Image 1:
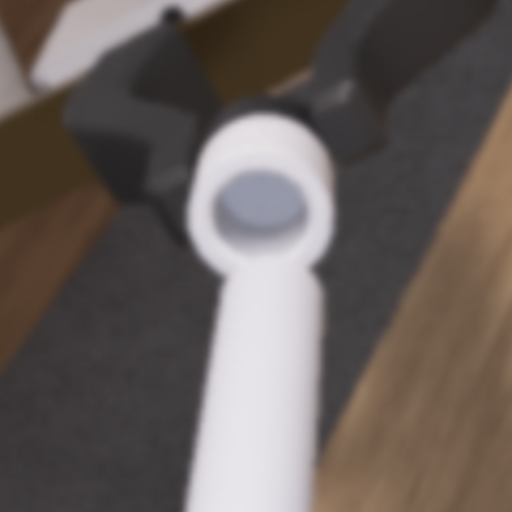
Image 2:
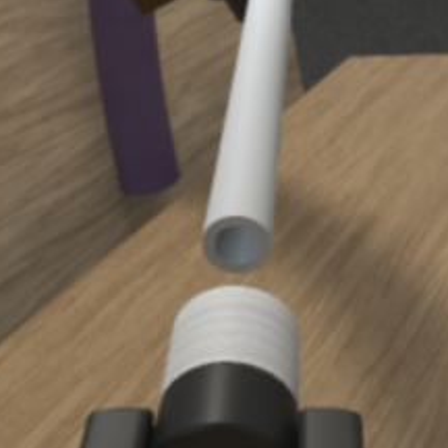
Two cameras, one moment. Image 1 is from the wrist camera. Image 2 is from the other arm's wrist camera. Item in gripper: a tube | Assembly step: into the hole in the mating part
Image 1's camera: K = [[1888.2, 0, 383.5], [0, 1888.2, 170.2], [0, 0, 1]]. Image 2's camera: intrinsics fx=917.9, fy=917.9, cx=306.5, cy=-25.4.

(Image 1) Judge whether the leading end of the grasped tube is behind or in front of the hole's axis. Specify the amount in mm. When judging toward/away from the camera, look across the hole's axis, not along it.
1 mm behind
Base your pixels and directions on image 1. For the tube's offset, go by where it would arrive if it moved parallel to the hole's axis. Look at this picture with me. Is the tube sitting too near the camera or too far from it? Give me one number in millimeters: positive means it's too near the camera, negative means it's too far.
-1 mm
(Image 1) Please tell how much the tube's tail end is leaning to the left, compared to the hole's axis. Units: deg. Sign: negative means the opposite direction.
0
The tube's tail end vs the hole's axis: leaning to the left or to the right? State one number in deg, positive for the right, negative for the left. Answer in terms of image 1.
0
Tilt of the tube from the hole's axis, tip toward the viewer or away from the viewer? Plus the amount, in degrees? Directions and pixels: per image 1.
1° toward
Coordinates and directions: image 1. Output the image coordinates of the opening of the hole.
[260, 218]
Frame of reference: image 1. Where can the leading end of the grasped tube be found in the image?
[272, 301]
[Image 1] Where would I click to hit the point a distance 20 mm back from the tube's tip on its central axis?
[263, 381]
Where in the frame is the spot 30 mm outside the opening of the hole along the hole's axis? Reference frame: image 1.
[248, 316]
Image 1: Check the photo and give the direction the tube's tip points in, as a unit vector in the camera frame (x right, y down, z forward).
[-0.01, -0.38, 0.93]
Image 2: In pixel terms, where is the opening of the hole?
[236, 337]
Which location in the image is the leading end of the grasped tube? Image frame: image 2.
[236, 245]
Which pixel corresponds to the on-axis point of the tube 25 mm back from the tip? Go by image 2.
[247, 164]
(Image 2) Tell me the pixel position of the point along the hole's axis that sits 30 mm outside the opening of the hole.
[248, 211]
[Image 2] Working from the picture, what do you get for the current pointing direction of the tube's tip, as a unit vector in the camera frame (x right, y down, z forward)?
[-0.02, 0.36, -0.93]
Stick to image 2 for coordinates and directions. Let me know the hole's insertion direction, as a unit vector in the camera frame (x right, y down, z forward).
[0.00, 0.37, -0.93]
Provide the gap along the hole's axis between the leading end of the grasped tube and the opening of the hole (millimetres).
24
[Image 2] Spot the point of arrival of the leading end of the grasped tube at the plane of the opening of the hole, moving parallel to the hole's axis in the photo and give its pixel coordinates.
[225, 348]
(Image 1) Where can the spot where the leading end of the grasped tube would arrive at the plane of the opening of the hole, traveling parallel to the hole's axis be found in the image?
[279, 226]
